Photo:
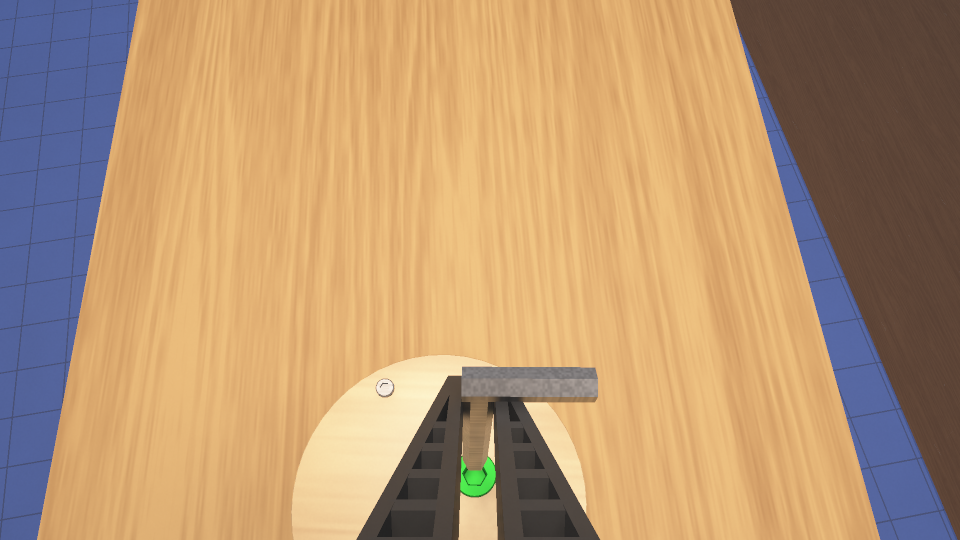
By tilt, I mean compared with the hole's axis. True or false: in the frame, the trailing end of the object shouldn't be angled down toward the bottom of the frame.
False
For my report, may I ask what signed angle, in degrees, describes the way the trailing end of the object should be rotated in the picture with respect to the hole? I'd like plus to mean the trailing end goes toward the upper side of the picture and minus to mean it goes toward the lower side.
-6°
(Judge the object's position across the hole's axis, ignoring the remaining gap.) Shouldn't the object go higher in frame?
No
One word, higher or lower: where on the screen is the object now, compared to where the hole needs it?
higher
